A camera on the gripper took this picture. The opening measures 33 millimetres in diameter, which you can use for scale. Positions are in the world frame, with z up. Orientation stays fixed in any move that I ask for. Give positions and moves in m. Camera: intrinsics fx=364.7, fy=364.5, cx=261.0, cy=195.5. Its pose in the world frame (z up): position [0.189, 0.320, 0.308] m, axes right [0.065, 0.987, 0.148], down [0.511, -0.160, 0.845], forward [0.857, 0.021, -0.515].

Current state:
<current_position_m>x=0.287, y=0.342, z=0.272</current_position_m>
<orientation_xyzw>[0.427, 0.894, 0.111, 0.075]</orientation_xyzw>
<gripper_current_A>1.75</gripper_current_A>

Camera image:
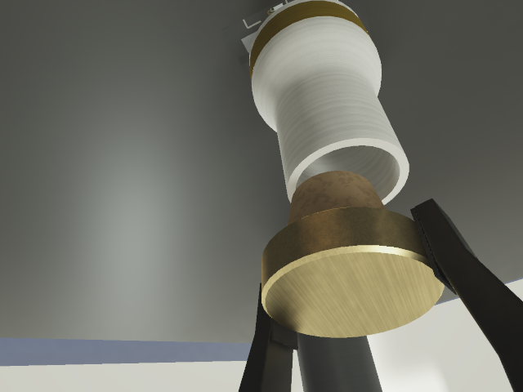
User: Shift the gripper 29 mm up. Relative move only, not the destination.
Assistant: x=0.000, y=0.000, z=0.029

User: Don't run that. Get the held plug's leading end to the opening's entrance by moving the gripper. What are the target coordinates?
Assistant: x=0.284, y=0.347, z=0.269
